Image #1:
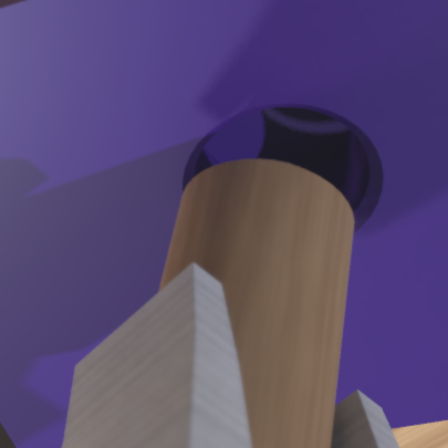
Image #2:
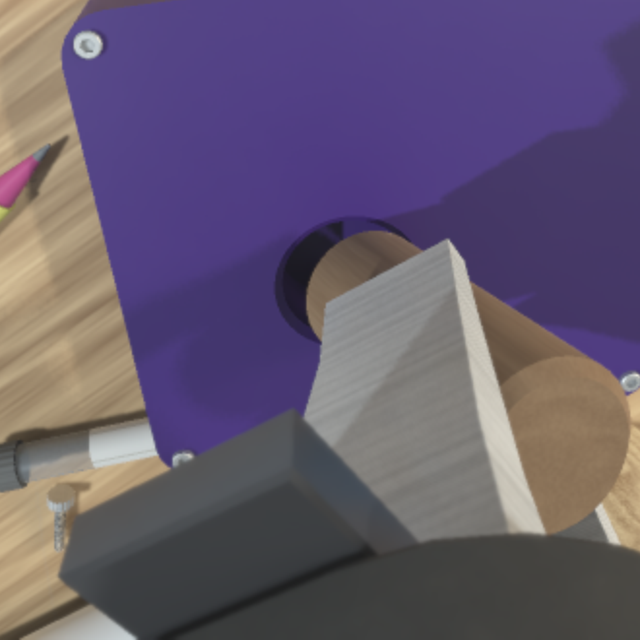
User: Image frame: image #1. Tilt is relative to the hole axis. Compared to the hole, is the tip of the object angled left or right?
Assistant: Right.
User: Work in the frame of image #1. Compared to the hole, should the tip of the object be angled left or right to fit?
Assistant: Left.
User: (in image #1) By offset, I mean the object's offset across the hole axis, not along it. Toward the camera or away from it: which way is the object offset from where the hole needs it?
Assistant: Away
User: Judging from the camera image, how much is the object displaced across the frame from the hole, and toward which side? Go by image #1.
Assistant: 2.5 mm toward the left
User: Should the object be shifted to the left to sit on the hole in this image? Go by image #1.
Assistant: No
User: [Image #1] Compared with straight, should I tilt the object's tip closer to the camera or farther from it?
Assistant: Farther from the camera.
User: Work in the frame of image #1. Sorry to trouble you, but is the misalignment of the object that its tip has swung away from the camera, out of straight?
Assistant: No
